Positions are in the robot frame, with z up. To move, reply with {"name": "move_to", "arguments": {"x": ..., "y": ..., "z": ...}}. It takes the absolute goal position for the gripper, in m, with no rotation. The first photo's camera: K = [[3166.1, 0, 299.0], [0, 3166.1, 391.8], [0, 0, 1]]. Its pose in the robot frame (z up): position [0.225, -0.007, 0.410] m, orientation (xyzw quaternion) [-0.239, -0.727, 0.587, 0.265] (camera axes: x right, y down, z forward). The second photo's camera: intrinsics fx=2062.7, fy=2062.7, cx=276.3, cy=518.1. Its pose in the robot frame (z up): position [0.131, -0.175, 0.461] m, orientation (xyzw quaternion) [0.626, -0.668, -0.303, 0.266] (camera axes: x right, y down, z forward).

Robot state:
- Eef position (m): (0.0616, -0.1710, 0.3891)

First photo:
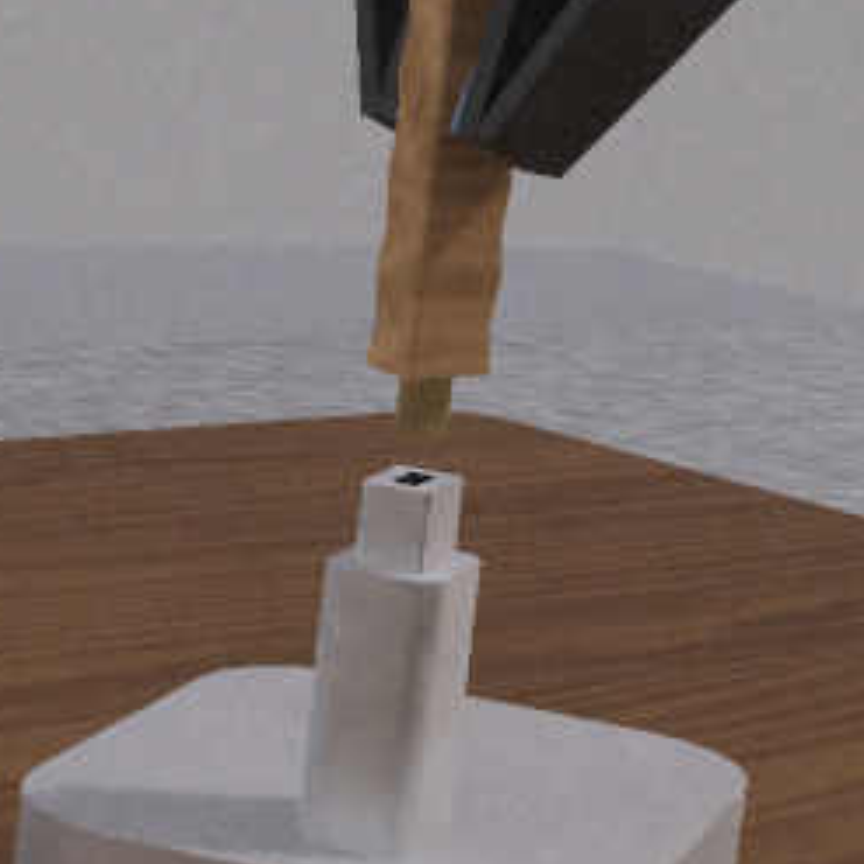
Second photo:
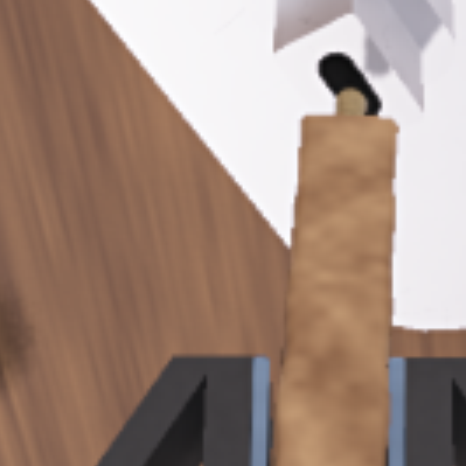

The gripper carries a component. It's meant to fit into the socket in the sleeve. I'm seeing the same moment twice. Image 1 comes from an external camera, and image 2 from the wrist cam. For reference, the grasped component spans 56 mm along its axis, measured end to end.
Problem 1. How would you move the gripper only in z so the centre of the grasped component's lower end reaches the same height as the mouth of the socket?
{"name": "move_to", "arguments": {"x": 0.0616, "y": -0.1710, "z": 0.3859}}
